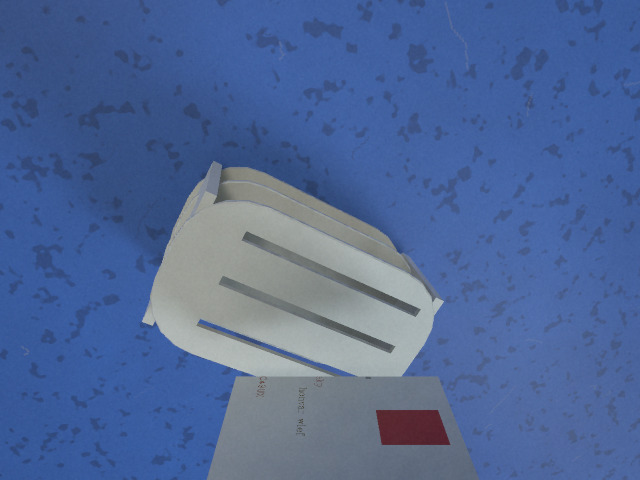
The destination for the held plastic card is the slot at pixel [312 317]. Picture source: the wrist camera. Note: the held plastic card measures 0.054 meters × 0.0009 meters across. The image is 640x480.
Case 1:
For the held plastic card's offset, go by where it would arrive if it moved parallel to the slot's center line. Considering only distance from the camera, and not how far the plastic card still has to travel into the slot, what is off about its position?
It is too far from the camera
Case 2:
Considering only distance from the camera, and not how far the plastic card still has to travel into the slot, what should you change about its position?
Move it closer to the camera
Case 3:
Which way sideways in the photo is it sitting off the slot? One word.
right
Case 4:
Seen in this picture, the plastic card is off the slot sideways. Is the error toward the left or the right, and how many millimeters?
Toward the right, 2.3 mm
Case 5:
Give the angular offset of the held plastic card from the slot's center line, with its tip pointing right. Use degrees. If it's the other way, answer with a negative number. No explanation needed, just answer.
7
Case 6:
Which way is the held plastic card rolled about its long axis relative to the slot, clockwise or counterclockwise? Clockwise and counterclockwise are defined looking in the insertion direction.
counterclockwise
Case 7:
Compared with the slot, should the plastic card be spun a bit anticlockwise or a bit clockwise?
clockwise
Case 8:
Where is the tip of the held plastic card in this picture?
[337, 377]
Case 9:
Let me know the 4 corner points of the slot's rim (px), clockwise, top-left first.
[222, 275], [395, 346], [390, 353], [218, 284]
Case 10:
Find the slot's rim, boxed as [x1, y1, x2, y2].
[218, 275, 395, 353]
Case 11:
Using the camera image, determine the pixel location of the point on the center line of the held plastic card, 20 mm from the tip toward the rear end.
[340, 429]
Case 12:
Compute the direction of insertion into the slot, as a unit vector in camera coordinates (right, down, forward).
[-0.15, -0.38, 0.91]
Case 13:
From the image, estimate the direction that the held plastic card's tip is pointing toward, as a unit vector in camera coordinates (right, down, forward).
[0.00, -0.32, 0.95]
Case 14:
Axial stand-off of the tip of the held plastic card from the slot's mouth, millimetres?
12.9 mm
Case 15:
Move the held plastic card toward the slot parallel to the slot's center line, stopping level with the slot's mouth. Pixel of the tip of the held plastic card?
[329, 348]
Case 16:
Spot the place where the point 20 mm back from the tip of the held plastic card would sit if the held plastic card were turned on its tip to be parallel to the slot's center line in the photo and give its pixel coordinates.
[352, 433]
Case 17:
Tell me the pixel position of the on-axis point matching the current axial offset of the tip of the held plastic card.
[319, 343]
